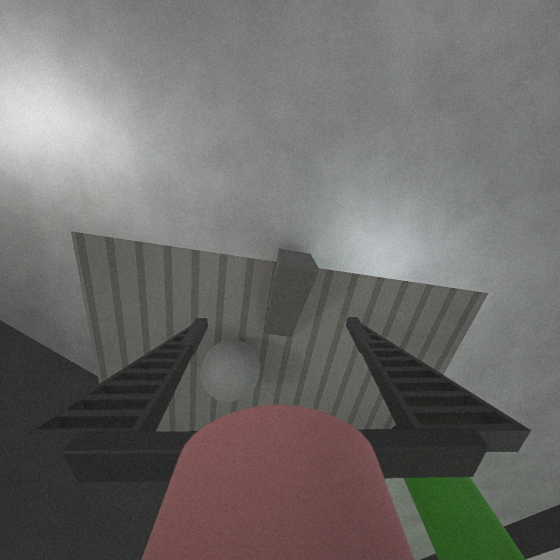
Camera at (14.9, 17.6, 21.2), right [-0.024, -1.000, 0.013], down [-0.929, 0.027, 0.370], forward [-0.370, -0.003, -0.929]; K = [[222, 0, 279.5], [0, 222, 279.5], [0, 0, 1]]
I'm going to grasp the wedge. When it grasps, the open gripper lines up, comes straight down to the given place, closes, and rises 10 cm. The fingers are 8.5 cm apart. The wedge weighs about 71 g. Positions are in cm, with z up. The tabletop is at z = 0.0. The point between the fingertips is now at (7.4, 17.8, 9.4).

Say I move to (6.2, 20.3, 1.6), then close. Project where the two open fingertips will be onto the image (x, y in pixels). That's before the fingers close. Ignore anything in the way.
(207, 288) and (295, 288)

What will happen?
A finger hits the wedge on the way in.

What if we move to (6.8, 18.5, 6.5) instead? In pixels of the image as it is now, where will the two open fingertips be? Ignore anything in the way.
(211, 308) and (325, 307)

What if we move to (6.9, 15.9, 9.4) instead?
(240, 328) and (376, 327)

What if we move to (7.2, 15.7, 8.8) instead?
(244, 318) and (375, 318)
